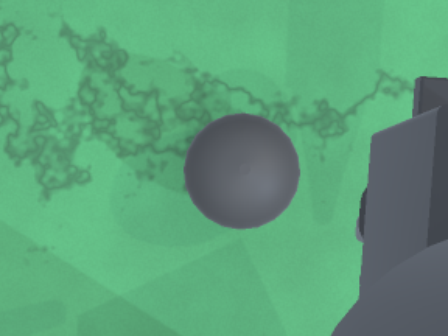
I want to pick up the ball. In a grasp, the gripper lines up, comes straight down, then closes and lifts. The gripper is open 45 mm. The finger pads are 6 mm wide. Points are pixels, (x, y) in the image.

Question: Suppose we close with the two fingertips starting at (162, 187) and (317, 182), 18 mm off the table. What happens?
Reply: It's held firmly, and lifts cleanly.
